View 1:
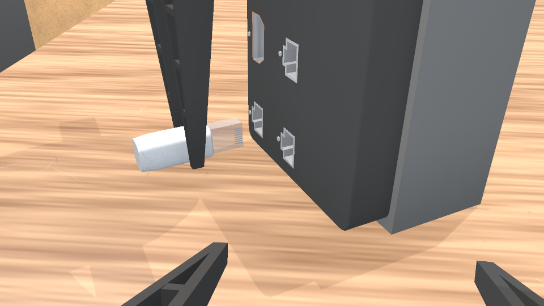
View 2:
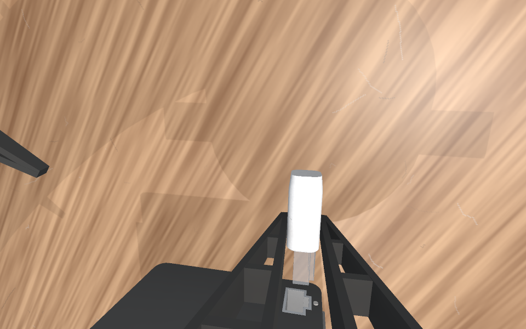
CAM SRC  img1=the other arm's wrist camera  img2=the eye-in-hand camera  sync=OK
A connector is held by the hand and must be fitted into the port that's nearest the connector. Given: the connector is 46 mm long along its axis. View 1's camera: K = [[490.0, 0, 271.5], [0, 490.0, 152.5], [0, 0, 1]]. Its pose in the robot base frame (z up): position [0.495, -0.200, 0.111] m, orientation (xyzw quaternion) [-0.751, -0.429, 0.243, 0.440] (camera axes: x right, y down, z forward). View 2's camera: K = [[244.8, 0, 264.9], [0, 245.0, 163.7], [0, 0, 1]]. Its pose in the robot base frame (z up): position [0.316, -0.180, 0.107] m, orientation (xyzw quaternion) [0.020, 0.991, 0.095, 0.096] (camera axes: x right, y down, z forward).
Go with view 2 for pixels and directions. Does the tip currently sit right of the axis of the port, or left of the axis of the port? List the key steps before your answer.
Tip at [300, 276], port at [295, 300]
Gap along the axis ≈ 8.2 mm
Pushed straight in, it lands at [299, 292]
Its miss has a component of 4.3 px right
Scale that way ≈ 2.36 px/mm
Offset = 4.3 / 2.36 = 1.8 mm
Answer: Right
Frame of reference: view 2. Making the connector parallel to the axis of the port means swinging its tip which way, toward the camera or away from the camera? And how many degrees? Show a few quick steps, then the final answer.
If it were straight, the connector would be seen about 55° from end-on
It's seen about 56° from end-on
Its tail end leans 56 - 55 = 1° away from the camera, so its tip points toward the camera
Answer: Away, 1°
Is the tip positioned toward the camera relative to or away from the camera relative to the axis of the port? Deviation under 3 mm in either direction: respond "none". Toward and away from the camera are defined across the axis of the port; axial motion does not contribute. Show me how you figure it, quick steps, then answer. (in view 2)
View 2: tip at [300, 276], port at [295, 300]
View 1: tip at [240, 131], port at [258, 119]
Let g be the gap along the axis, d the offset away from view 2's camera, and s the offset to the right in view 2
s ≈ 1.8 mm
In view 2 it looks 9.5 mm out along the axis: 0.76 g + 0.64 d - 0.01 s = 9.5
In view 1 it looks 3.7 mm across the axis (down is positive): 0.89 d - 0.45 s = 3.7
Solving: g = 8.3 mm, d = 5.1 mm
Answer: Away
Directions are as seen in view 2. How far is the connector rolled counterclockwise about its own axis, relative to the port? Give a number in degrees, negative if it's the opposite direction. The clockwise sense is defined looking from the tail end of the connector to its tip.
+3
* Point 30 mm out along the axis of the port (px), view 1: [193, 132]
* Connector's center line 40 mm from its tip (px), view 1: [150, 152]
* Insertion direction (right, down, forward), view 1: [0.90, -0.21, 0.39]
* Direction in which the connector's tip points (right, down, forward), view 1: [0.90, -0.23, 0.38]
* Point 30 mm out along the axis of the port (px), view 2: [298, 234]
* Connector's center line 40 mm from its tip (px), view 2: [305, 186]
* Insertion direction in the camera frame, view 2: [-0.02, 0.98, 0.20]
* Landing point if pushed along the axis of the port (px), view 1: [256, 128]
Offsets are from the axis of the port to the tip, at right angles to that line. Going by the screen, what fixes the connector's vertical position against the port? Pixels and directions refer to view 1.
Bring it higher
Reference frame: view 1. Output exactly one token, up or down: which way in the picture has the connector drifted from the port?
down
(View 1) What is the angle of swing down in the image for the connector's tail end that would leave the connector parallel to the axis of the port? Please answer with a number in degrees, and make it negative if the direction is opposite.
-1
